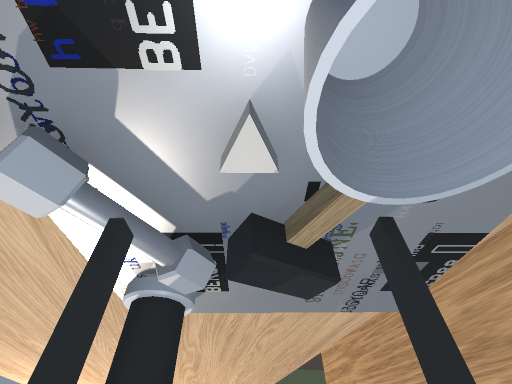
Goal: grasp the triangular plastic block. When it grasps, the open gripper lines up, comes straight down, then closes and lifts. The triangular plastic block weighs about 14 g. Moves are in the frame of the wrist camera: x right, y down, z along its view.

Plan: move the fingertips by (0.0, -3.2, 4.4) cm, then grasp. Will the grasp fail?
Yes

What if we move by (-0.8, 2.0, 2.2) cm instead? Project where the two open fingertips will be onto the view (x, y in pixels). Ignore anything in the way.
(135, 257) and (338, 255)
